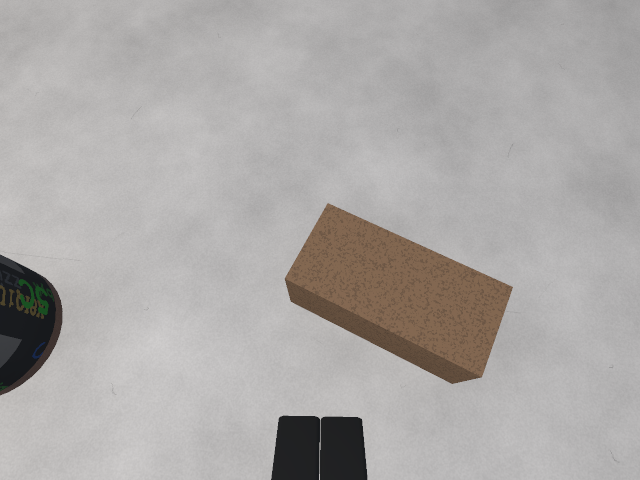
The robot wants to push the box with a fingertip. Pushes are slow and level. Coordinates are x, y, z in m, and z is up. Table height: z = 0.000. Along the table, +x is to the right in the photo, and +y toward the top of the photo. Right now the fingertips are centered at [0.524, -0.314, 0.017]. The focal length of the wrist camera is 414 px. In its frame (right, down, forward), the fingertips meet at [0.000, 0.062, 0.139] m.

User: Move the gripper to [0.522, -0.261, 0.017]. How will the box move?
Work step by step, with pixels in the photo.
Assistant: The push goes from [320, 423] to [314, 273].
In the photo, it goes mostly up.
The center of mass is at [391, 295].
The push's line passes left of the center of mass.
Pushing up, left of the center of mass, turns it clockwise.
Answer: It slides, and turns clockwise by about 25° (seen from above).
